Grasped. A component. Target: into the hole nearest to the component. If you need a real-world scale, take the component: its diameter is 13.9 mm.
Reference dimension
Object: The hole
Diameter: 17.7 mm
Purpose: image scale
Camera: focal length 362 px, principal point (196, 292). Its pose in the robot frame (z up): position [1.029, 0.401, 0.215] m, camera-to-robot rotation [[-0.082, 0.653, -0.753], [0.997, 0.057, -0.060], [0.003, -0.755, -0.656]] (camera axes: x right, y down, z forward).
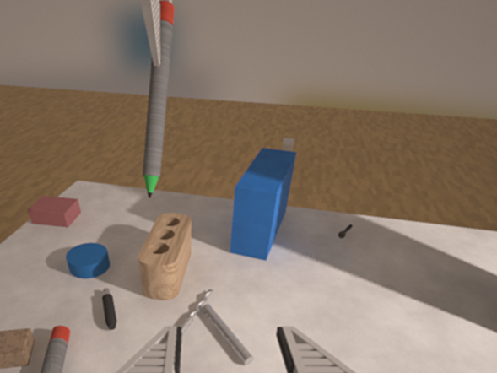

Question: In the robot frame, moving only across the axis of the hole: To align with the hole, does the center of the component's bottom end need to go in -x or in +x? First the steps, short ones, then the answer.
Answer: Move right ≈ 4.4 mm, along [-0.21, 0.98, 0.00]
Move away from the camera ≈ -4.5 mm, along [-0.98, -0.21, 0.00]
x: 4.4 × -0.21 + -4.5 × -0.98 = 3.5 mm
So: +x

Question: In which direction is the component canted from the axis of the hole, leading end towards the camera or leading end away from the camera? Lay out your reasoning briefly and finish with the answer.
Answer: If it were straight, the component would be seen about 64° from end-on
It's seen about 96° from end-on
Its tail end leans 96 - 64 = 32° away from the camera, so its leading end points towards the camera
So: Towards

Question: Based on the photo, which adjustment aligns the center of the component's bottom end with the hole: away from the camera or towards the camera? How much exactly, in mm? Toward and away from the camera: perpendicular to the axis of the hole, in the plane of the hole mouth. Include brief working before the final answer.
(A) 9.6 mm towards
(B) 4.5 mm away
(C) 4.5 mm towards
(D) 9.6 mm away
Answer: Leading end at (149, 198), hole at (158, 248)
Gap along the axis ≈ 45.1 mm
Pushed straight in, it lands at (153, 245)
Its miss has a component of 2.9 px away from the camera
Scale that way ≈ 0.64 px/mm
Offset = 2.9 / 0.64 = 4.5 mm
So: C

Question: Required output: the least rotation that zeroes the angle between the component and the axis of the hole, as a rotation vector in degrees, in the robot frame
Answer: [3, 33, 0]

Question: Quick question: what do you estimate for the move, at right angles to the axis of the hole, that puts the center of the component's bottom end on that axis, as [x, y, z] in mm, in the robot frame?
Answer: [3.4, 5.2, 0.0]
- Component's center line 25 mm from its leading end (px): (152, 165)
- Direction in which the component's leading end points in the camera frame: [-0.10, 0.99, 0.14]
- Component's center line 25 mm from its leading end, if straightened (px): (146, 167)
